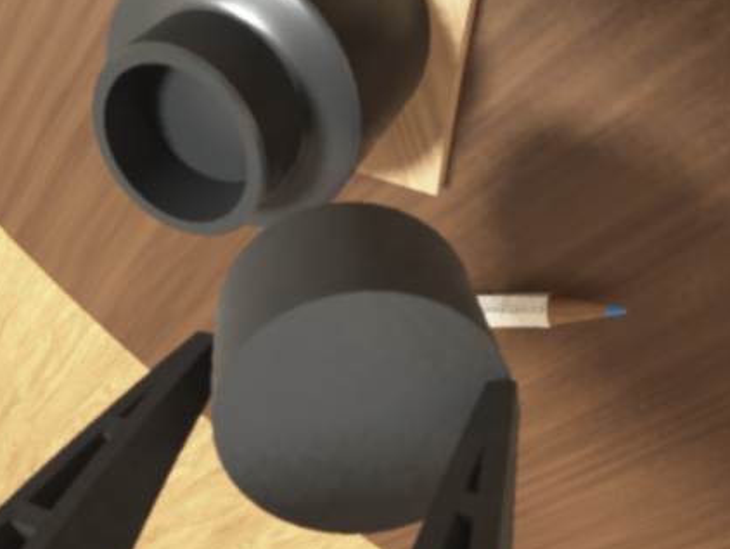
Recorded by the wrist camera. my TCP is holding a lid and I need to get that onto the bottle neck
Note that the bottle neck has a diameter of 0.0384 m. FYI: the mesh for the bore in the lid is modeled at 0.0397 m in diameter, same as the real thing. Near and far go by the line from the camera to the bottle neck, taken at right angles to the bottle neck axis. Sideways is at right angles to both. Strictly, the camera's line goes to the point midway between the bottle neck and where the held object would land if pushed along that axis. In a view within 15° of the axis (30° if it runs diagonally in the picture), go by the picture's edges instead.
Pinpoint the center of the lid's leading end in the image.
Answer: (346, 322)
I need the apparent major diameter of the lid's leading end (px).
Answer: 258
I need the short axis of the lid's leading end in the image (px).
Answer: 223
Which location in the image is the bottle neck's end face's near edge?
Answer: (214, 77)
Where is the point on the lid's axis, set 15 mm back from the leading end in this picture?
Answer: (356, 379)
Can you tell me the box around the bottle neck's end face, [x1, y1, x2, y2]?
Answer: [92, 48, 260, 234]
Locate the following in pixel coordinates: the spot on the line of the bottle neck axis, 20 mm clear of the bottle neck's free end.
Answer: (106, 212)
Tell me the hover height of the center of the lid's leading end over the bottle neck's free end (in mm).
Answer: 13.6
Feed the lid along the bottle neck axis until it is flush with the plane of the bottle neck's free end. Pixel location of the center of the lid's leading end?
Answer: (375, 270)
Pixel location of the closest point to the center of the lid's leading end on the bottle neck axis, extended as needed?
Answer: (128, 190)
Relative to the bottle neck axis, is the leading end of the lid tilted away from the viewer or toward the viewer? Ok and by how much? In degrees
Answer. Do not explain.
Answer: 25° away
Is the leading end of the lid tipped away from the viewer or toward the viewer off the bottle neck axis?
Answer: Away
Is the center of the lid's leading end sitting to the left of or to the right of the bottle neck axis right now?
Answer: Right
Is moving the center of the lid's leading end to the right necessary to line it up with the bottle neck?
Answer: No
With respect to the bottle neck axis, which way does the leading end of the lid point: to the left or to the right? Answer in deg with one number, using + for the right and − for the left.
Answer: -16
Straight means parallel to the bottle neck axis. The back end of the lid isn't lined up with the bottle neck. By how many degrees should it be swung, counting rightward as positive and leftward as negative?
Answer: -16°
